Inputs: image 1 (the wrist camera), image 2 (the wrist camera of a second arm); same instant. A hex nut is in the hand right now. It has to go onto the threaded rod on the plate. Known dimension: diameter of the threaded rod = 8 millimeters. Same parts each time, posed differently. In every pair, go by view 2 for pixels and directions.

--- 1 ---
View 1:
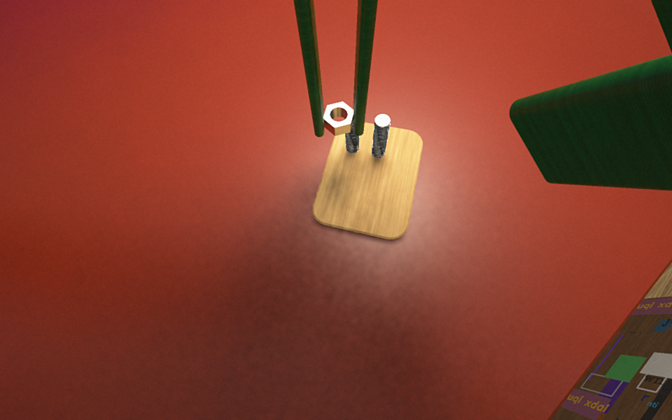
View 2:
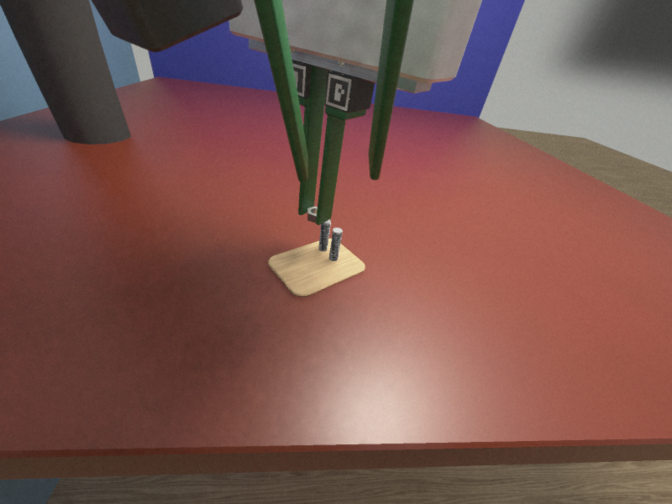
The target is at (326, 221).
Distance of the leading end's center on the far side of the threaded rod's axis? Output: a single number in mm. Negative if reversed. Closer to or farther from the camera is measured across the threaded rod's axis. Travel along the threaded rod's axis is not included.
-1.3
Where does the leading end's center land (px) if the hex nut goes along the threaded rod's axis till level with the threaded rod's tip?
(315, 220)
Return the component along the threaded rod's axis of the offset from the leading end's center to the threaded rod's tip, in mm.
1.9

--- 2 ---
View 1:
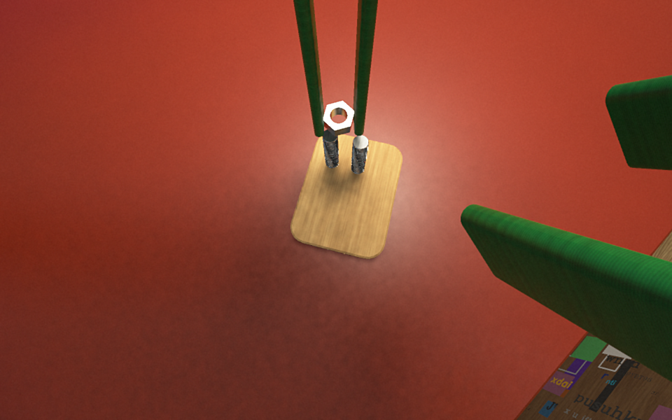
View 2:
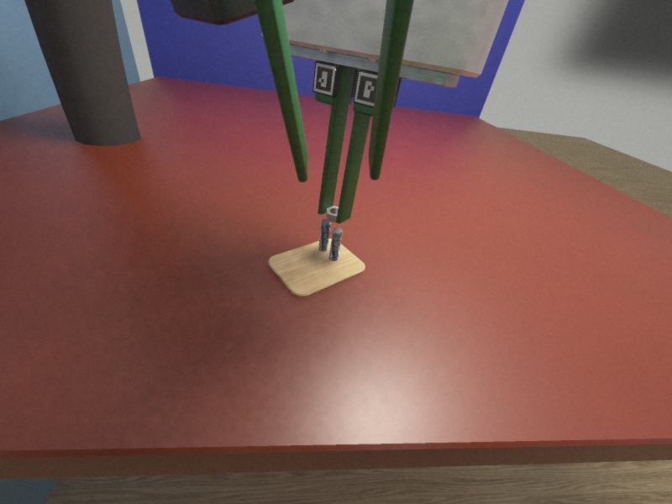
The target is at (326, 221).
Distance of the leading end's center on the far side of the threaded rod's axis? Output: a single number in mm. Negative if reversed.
1.7
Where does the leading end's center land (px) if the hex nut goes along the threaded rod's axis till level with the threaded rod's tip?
(334, 220)
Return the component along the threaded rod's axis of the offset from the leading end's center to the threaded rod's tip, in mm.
2.9

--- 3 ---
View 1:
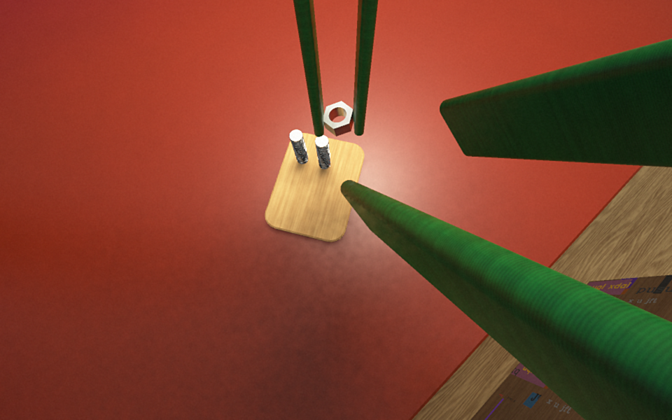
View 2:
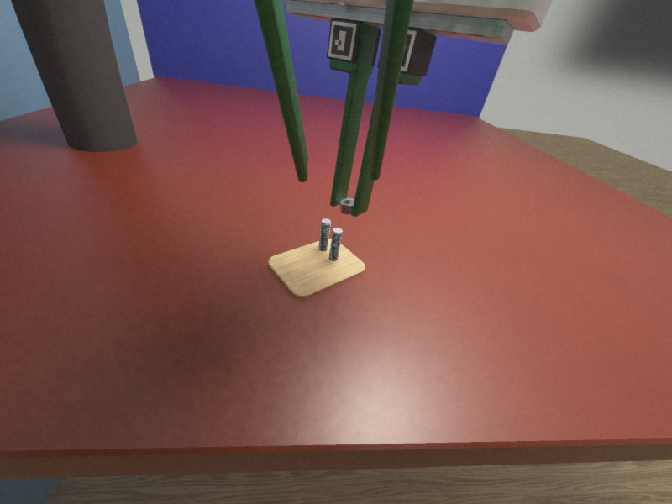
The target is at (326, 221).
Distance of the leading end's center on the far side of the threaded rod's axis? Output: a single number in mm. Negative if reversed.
-21.1
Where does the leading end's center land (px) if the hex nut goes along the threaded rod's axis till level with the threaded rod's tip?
(344, 238)
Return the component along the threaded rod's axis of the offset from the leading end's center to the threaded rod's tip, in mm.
23.0
